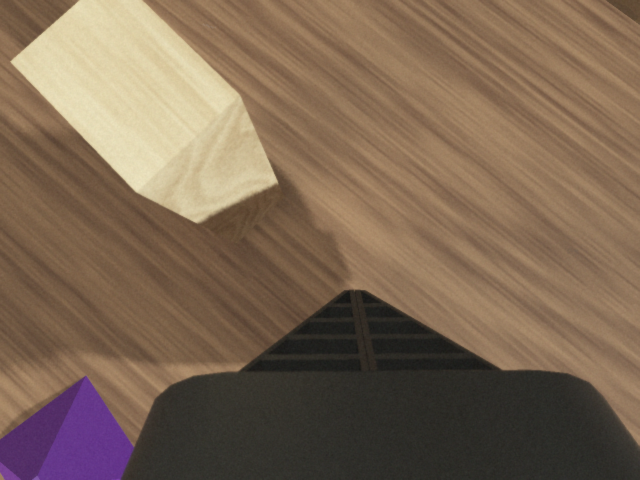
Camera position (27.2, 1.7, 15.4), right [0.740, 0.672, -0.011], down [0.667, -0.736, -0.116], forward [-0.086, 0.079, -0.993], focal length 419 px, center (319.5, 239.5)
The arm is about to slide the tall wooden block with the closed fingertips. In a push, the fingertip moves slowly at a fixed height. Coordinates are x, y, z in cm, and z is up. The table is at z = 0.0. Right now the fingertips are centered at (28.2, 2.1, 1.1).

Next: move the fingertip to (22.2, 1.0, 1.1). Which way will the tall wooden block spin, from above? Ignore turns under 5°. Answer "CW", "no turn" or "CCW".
CW
